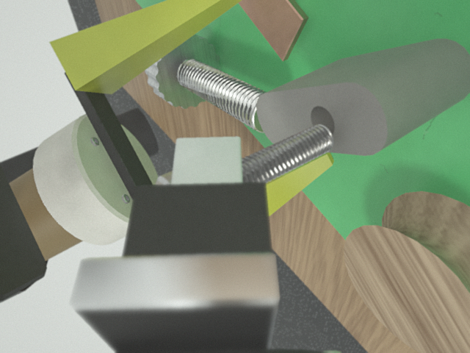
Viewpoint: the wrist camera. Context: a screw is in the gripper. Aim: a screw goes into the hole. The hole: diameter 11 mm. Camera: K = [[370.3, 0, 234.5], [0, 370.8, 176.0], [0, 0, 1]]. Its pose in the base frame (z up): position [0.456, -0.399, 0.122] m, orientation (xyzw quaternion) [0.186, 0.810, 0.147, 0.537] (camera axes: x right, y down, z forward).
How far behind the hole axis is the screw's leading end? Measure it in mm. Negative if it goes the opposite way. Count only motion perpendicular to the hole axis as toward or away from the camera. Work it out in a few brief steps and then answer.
Tip at [323, 137], hole at [322, 121]
Gap along the axis ≈ 2.9 mm
Pushed straight in, it lands at [329, 134]
Its miss has a component of 0.4 px toward the viewer
Scale that way ≈ 1.91 px/mm
Offset = 0.4 / 1.91 = 0.2 mm
=> -0.2
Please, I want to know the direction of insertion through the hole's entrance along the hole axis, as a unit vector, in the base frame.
[0.00, 0.00, -1.00]
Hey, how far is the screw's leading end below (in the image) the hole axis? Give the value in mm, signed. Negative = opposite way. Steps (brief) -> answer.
Tip at [323, 137], hole at [322, 121]
Gap along the axis ≈ 2.9 mm
Pushed straight in, it lands at [329, 134]
Its miss has a component of 14.5 px toward the bottom of the picture
Scale that way ≈ 3.0 px/mm
Offset = 14.5 / 3.0 = 4.8 mm
=> 4.8
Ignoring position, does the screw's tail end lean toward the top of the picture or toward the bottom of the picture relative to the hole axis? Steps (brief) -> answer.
Tip at [323, 137]
30 mm back along its center line: [250, 172]
If it were straight, that would be at [250, 177]
The difference has a component of 4.7 px toward the top of the picture
At about 3.36 px/mm, that's 4.7 / 3.36 = 1.4 mm
Its tail end leans asin(1.4 / 30) = 3° that way, so its tip points toward the bottom of the picture
=> Up
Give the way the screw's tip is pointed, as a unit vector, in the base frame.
[0.05, 0.05, -1.00]
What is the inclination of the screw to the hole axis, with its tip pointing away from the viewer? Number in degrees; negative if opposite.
3
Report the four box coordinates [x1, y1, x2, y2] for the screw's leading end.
[312, 123, 334, 151]
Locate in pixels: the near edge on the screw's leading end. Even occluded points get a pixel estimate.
[332, 133]
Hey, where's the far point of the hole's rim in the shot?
[313, 126]
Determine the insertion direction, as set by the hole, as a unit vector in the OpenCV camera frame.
[0.81, -0.44, 0.38]
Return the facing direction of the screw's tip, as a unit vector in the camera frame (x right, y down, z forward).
[0.82, -0.39, 0.43]
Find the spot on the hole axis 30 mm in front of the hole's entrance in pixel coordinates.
[250, 159]
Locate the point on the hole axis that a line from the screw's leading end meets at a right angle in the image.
[315, 125]
